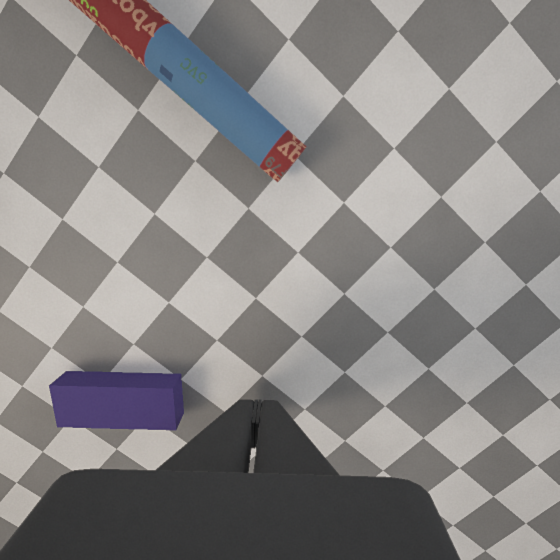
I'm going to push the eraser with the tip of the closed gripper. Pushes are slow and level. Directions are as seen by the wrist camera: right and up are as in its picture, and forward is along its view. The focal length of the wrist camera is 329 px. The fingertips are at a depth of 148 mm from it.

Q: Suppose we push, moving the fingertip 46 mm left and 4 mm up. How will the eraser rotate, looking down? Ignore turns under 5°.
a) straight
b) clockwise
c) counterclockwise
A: a
